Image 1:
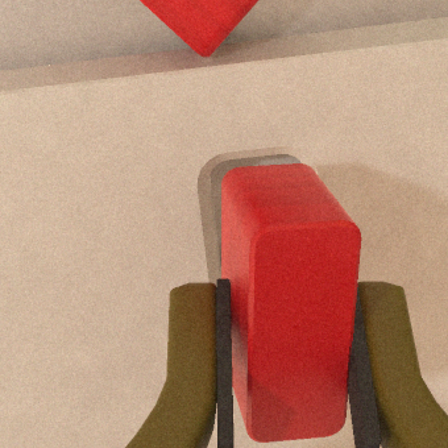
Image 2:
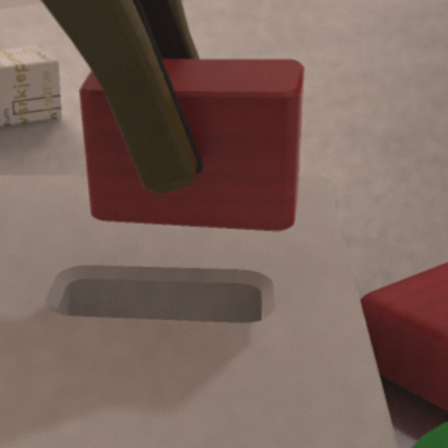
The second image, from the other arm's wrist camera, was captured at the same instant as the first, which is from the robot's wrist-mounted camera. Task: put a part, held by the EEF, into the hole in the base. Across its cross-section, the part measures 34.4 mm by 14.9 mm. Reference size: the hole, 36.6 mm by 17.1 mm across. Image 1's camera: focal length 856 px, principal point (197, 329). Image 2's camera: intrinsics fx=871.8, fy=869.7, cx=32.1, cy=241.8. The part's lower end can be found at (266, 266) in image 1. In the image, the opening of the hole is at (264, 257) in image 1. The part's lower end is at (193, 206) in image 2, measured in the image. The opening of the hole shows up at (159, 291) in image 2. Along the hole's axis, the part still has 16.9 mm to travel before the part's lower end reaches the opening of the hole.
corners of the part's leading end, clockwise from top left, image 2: (109, 183), (295, 191), (289, 232), (91, 220)
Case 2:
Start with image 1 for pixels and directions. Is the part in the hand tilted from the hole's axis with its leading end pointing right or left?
left
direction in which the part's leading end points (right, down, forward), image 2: [0.12, 0.85, 0.52]
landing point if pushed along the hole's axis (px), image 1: (260, 226)
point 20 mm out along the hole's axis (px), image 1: (270, 308)
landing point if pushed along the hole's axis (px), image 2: (193, 292)
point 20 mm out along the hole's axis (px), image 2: (157, 189)
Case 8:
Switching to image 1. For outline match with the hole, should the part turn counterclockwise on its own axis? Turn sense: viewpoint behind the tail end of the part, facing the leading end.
yes
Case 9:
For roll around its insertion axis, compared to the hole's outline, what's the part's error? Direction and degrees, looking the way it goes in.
Clockwise 6°
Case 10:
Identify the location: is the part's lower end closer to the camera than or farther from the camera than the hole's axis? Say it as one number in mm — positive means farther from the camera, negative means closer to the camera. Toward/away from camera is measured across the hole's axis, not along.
-6
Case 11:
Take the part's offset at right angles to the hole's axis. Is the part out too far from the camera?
No
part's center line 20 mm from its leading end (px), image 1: (294, 326)
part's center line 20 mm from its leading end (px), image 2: (190, 99)
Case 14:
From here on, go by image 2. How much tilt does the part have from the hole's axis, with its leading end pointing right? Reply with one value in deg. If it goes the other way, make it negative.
1
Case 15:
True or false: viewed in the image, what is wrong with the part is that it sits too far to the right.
True
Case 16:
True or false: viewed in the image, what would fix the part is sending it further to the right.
False
